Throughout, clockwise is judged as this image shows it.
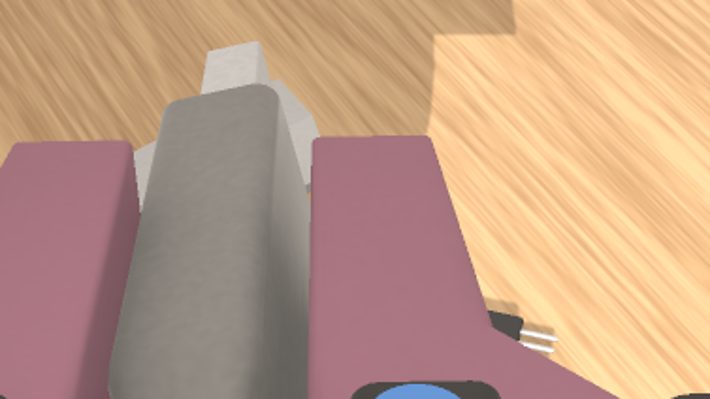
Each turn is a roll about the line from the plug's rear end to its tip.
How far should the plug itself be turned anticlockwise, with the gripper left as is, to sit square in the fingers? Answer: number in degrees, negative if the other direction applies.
-12
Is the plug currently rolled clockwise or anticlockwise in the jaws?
Anticlockwise
